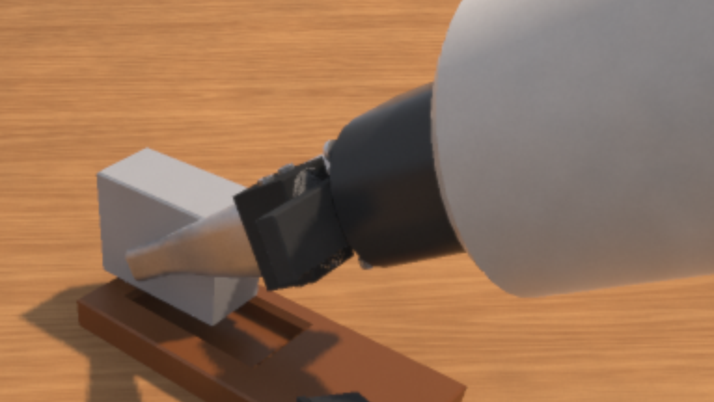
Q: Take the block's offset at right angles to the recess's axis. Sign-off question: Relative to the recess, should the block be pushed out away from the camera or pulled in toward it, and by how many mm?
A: In toward the camera, 11.9 mm

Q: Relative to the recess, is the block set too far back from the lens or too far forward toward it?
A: Too far back from the lens, 11.9 mm.

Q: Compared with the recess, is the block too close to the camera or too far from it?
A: Too far

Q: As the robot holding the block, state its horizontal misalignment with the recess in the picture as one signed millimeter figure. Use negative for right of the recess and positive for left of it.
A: +13.4 mm
